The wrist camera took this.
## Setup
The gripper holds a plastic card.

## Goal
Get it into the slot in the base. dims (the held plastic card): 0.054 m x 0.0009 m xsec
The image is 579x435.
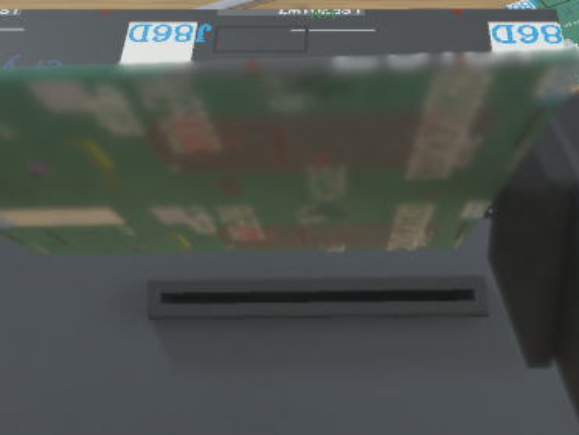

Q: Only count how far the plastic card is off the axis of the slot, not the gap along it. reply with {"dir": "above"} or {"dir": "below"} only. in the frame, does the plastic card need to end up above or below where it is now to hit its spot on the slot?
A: {"dir": "below"}

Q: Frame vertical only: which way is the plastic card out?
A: Toward the top

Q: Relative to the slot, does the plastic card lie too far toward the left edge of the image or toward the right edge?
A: It lies too far toward the left edge.
